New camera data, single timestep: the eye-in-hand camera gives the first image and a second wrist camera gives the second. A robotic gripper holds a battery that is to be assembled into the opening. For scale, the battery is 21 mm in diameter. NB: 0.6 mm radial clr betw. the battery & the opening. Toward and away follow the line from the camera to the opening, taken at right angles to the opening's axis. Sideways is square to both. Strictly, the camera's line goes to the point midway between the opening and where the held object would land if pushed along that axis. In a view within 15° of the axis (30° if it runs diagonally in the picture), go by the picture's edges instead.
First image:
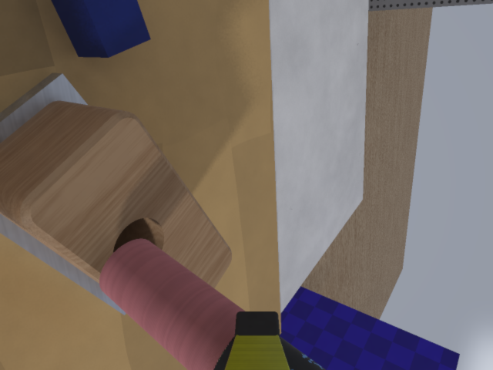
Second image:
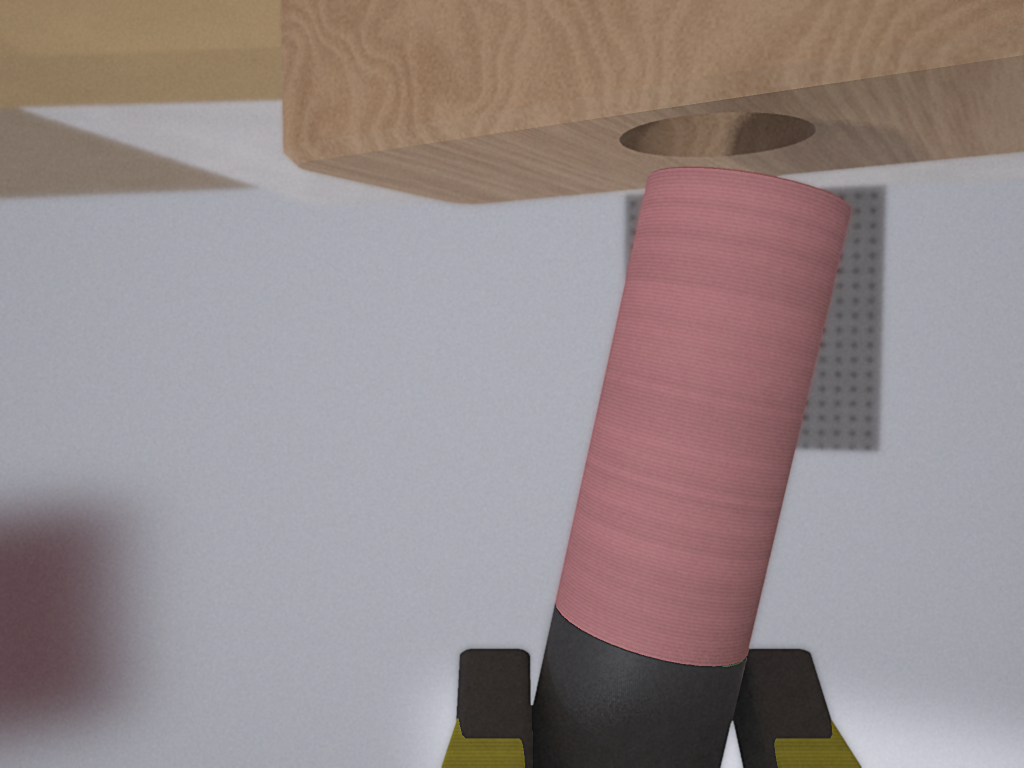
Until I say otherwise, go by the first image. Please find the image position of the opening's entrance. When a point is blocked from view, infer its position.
[140, 246]
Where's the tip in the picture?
[127, 266]
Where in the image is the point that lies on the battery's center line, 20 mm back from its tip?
[168, 299]
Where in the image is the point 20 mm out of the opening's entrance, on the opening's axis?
[177, 265]
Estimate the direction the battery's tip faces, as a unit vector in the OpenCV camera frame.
[-0.79, -0.40, 0.46]
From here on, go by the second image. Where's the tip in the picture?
[747, 192]
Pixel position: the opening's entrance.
[715, 137]
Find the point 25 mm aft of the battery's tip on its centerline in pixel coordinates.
[694, 425]
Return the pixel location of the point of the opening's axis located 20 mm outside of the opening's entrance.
[712, 308]
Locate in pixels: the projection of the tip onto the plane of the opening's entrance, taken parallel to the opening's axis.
[748, 112]
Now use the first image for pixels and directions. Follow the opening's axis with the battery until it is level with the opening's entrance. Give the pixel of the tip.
[113, 258]
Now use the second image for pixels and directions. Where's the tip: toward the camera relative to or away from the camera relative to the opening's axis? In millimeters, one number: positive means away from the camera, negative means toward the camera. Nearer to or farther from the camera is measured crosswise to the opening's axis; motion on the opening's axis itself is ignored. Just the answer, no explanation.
-10.3
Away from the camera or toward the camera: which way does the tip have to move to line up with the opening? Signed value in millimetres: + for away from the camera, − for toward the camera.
10.3
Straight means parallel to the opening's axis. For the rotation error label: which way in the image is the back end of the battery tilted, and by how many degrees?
Left, 12°
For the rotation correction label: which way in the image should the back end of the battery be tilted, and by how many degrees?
Right, 12°
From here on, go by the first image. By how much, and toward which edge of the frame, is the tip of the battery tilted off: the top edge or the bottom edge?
8° toward the top edge
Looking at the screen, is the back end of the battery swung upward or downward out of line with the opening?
downward
